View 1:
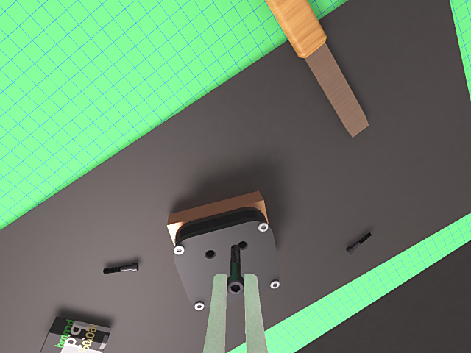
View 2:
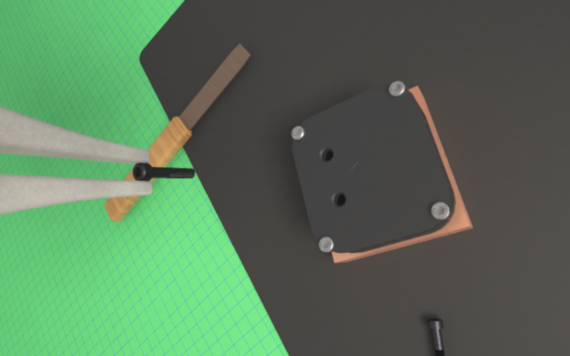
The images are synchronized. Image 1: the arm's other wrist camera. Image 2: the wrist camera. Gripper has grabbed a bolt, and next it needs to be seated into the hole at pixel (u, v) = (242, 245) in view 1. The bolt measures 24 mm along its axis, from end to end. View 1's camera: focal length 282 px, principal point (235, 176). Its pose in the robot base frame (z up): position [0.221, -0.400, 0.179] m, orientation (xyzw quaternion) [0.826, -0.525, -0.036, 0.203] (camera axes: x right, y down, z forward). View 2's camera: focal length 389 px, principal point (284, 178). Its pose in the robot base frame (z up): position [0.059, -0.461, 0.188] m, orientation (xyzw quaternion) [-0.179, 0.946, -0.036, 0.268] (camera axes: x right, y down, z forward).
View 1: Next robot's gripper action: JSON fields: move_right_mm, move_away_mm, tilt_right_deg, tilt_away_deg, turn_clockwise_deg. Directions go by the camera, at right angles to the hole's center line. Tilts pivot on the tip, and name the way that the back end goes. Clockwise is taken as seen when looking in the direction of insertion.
{"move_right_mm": 3.9, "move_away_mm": 36.4, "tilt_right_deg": 8, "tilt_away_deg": 4, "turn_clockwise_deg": 0}
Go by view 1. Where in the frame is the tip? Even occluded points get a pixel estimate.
(235, 248)
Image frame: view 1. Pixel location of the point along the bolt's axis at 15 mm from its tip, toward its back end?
(235, 271)
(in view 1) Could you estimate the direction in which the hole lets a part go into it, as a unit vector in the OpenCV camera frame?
[-0.15, -0.37, 0.91]
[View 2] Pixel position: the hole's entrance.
(326, 154)
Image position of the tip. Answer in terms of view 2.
(191, 173)
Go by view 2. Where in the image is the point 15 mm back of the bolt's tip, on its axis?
(159, 172)
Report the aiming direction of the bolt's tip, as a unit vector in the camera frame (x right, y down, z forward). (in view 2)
[0.52, 0.01, 0.85]
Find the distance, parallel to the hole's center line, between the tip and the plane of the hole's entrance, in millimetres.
48.1 mm
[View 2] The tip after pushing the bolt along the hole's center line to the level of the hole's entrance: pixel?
(261, 190)
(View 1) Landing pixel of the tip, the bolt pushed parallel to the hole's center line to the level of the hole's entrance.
(222, 197)
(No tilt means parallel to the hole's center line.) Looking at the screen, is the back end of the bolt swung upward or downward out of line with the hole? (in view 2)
downward
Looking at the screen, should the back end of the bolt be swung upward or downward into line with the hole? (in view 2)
upward
